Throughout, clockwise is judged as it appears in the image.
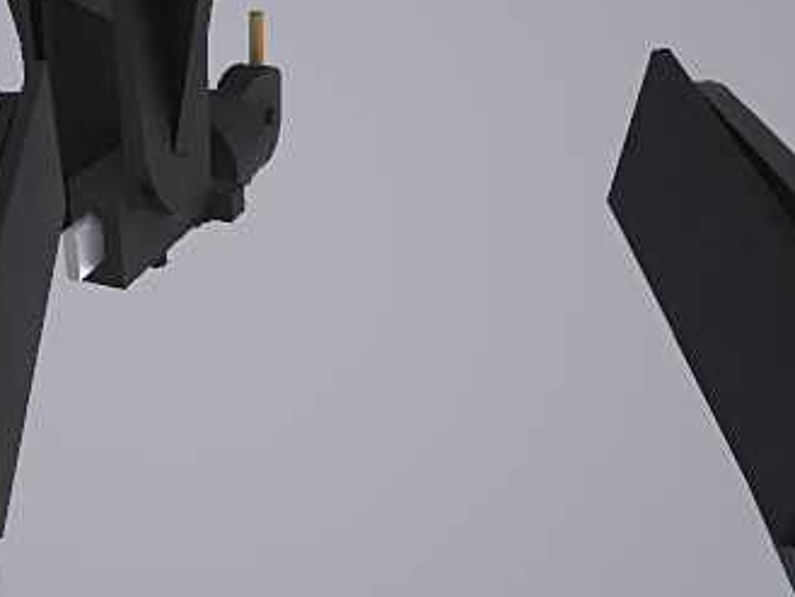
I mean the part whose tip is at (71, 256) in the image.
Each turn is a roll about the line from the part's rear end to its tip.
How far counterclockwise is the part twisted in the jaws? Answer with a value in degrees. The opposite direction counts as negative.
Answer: -22
